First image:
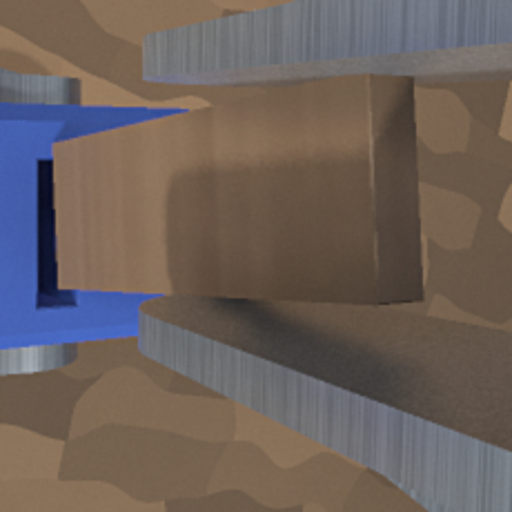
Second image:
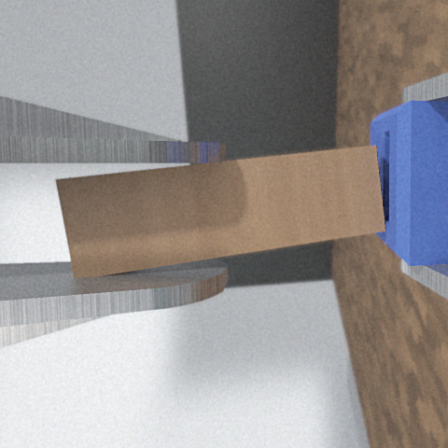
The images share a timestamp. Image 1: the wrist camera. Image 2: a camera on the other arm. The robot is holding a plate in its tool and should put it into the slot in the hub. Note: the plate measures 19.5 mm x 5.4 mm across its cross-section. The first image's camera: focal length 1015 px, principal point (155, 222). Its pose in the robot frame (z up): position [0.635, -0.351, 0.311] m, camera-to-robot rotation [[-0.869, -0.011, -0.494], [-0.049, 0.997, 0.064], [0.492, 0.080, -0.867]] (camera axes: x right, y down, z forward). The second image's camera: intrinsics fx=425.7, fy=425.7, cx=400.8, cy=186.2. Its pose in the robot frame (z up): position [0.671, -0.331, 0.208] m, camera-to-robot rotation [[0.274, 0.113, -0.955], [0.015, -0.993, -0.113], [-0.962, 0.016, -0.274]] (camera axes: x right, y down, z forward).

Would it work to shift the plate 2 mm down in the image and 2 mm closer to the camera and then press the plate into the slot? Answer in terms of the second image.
Not yet. That move goes the wrong way. Tilt the plate's back end 7° up in the image, pivoting on its leading end. Shift the plate 2 mm up in the image and 2 mm closer to the camera. Then push it straight in.

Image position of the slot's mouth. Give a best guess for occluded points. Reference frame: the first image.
(58, 233)

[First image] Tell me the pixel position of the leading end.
(72, 215)

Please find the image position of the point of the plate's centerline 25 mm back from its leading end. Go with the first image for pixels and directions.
(168, 207)

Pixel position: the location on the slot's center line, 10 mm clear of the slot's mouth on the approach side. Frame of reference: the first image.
(93, 240)

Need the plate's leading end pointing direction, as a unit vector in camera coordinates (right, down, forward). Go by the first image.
[-0.51, 0.03, 0.86]

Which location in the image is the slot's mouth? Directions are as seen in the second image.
(386, 176)

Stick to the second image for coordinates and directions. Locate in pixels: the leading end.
(379, 187)

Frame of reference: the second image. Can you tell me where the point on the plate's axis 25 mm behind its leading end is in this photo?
(266, 202)

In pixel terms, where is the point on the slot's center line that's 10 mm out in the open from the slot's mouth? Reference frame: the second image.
(341, 177)

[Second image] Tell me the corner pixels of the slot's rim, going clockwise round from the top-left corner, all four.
(383, 132), (389, 131), (388, 222), (383, 218)

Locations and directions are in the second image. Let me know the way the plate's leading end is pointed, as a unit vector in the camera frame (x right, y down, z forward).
[0.96, -0.13, 0.24]

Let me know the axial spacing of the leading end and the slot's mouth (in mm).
1

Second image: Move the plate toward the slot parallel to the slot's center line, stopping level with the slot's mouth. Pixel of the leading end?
(384, 187)

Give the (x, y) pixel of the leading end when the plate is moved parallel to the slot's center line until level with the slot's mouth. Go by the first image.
(68, 214)
